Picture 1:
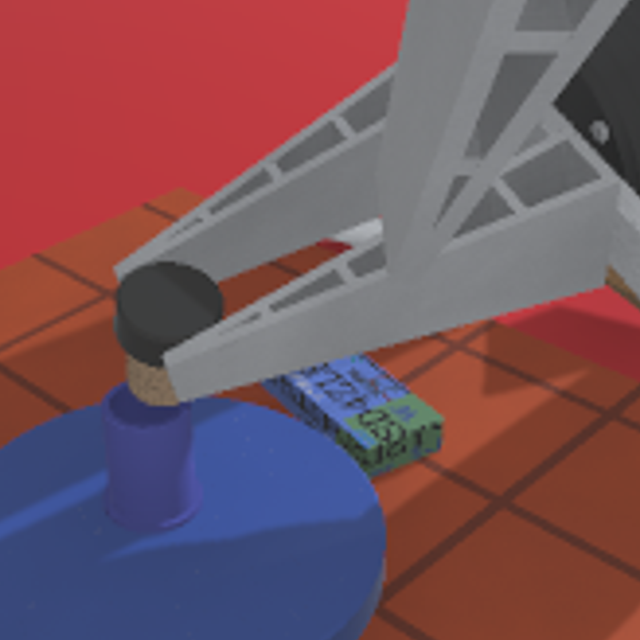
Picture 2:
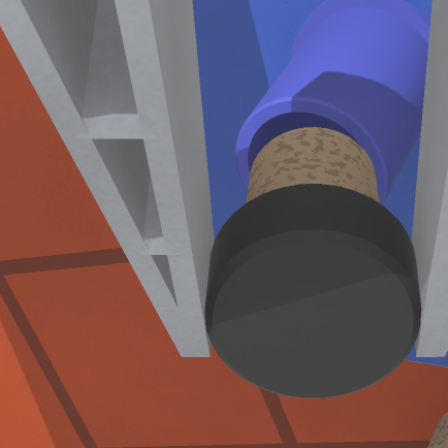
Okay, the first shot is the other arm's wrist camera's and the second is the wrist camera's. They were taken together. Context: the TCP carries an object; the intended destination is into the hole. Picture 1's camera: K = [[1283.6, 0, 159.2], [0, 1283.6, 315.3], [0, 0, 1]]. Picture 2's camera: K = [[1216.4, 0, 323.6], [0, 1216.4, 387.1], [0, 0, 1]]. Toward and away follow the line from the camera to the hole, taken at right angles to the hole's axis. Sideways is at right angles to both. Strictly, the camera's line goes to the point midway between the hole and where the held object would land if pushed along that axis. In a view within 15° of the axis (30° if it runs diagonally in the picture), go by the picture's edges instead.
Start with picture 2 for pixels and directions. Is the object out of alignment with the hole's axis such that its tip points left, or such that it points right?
left

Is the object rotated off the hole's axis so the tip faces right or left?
left

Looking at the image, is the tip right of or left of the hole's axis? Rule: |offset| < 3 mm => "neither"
neither

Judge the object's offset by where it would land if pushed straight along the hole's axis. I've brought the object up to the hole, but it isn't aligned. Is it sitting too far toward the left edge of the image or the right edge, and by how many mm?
The right edge, 1 mm

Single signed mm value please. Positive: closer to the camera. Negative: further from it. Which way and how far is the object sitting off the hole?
5

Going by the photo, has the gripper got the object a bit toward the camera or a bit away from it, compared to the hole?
A bit toward the camera, 5 mm.
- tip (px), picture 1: (161, 379)
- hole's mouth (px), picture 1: (145, 402)
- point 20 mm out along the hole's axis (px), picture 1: (140, 336)
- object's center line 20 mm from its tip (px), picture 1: (167, 327)
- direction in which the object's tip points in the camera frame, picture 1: [-0.07, 0.66, 0.75]
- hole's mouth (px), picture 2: (309, 171)
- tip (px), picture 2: (312, 183)
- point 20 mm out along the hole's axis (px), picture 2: (261, 248)
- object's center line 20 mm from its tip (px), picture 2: (313, 270)
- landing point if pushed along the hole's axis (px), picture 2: (330, 154)
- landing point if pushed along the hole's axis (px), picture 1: (163, 404)

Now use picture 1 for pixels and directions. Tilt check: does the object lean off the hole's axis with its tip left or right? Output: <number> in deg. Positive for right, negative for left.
-6

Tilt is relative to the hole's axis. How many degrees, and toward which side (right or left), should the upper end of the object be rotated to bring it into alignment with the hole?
6° to the left

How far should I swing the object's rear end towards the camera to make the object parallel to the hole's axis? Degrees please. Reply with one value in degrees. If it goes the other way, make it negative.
-18

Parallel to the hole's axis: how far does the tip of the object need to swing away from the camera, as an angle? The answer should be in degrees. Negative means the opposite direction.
-18

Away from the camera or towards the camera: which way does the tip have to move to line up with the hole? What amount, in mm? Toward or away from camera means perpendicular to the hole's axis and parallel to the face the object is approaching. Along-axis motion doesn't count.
2 mm away

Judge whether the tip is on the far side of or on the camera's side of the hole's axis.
camera's side
